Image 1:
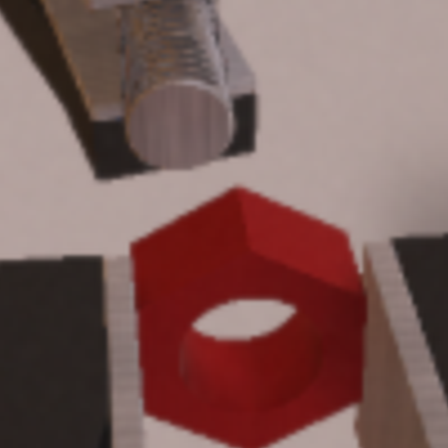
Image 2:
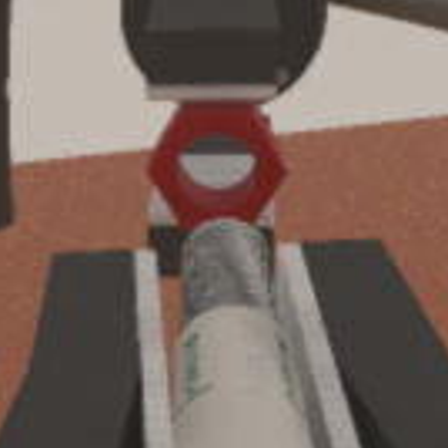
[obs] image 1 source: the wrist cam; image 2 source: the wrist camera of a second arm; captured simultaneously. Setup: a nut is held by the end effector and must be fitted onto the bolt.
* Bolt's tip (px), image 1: [179, 128]
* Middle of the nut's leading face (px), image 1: [237, 285]
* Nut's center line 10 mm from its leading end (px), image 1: [250, 356]
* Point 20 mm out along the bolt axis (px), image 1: [192, 243]
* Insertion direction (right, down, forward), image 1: [0.01, -0.55, 0.83]
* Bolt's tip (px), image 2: [225, 258]
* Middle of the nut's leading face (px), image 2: [216, 172]
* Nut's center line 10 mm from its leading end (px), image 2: [217, 153]
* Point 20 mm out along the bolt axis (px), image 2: [220, 207]
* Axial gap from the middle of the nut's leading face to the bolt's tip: 25.9 mm
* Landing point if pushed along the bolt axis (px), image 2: [221, 232]
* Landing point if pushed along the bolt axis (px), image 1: [215, 130]
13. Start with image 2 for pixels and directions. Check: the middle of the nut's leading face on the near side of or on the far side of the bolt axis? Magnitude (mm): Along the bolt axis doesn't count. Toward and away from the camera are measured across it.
3.8 mm to the near side
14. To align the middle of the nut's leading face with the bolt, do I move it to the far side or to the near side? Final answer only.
Far side
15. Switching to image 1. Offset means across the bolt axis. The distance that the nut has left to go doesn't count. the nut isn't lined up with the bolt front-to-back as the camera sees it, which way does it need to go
forward, toward the camera
